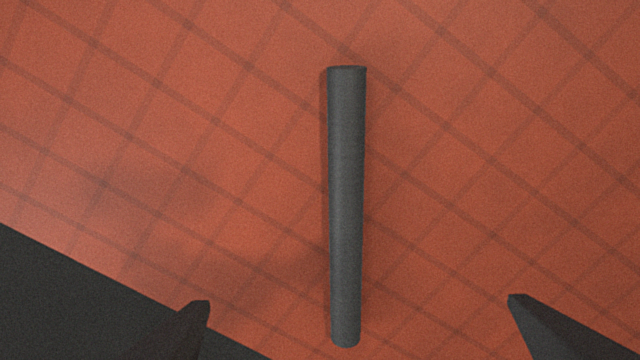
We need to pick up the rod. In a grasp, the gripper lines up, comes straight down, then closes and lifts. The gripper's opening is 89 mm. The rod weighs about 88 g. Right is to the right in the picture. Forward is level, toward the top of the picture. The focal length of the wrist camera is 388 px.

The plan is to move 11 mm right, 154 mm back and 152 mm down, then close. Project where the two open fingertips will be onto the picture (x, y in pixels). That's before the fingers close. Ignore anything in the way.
(292, 328) and (401, 326)

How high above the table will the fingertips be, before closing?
8 mm

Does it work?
Yes

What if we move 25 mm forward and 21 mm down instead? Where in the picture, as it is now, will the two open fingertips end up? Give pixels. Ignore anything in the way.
(218, 200) and (492, 194)

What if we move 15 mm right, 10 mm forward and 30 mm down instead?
(270, 226) and (517, 221)

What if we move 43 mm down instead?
(237, 231) and (458, 227)

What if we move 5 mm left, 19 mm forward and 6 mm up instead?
(178, 262) and (512, 255)

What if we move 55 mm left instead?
(25, 305) and (322, 299)

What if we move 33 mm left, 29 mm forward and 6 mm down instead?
(86, 209) and (399, 203)

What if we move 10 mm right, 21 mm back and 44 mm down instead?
(265, 273) and (474, 268)
